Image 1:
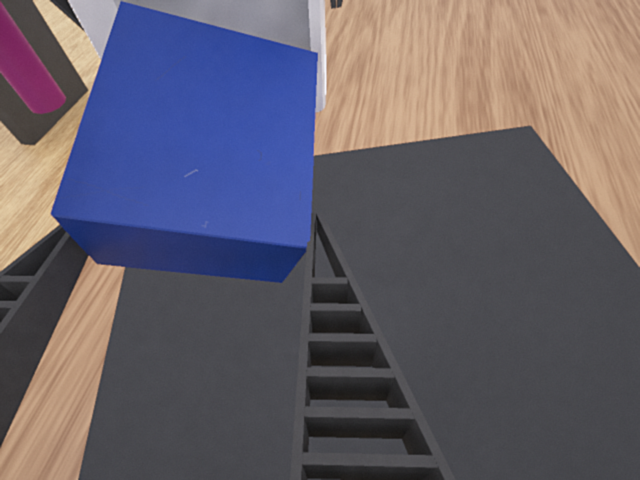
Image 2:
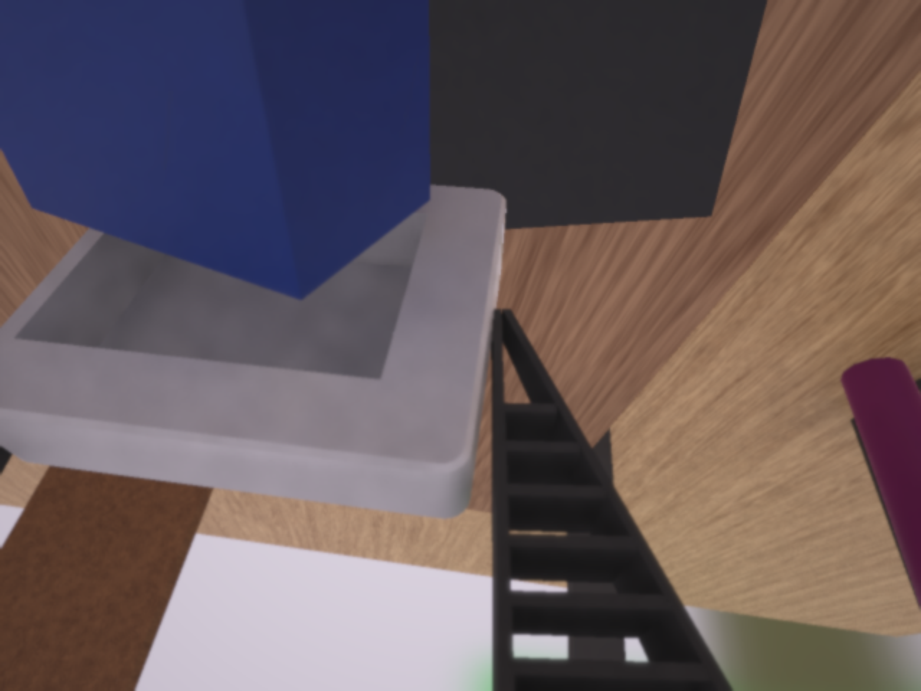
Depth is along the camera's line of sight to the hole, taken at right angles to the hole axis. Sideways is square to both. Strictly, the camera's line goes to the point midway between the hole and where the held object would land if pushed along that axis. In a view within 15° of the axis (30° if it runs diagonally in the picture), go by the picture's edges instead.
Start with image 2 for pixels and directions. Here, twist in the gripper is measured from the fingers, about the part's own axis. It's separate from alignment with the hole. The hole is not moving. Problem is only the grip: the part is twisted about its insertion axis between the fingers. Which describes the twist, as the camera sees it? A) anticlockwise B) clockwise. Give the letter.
B

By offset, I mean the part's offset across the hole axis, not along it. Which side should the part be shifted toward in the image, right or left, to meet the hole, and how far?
Left, 4 mm

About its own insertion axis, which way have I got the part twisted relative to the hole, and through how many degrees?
Clockwise, through 18 degrees.

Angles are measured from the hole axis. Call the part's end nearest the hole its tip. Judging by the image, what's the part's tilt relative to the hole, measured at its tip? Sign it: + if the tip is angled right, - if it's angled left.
-7°

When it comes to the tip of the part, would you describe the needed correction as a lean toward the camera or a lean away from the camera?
Away

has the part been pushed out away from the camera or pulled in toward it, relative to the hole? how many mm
pushed out away from the camera, 6 mm

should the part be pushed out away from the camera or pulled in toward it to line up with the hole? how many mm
pulled in toward the camera, 6 mm

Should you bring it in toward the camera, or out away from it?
In toward the camera
